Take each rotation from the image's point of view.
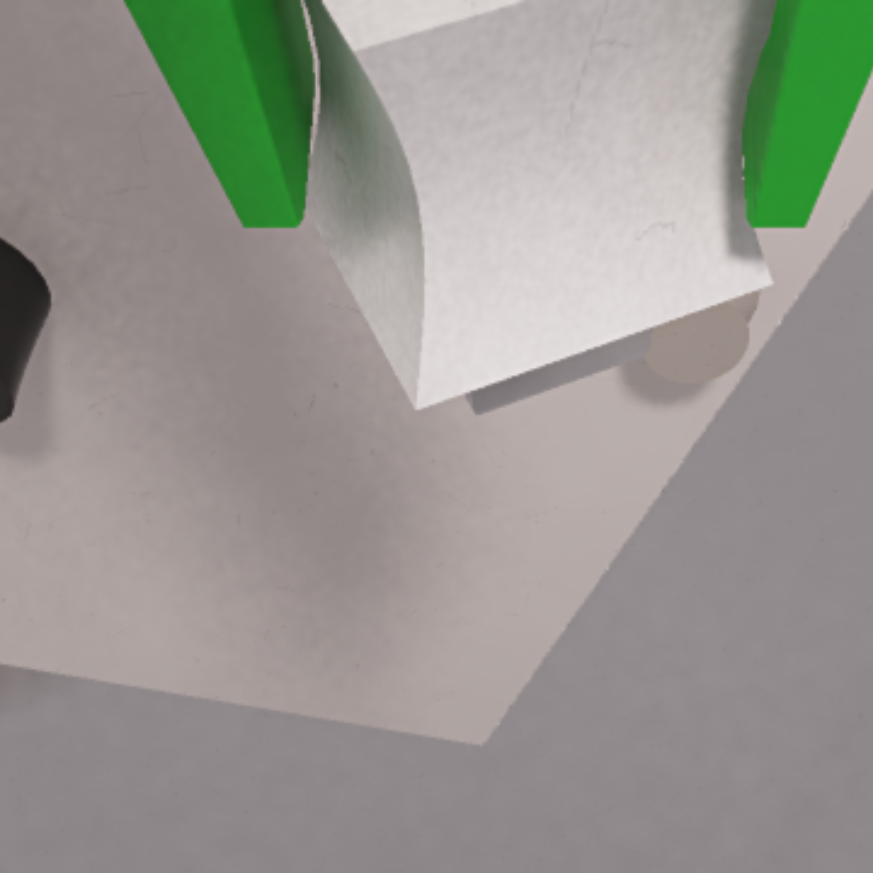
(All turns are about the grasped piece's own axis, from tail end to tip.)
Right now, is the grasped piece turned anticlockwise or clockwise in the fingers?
anticlockwise
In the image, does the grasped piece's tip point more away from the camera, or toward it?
away
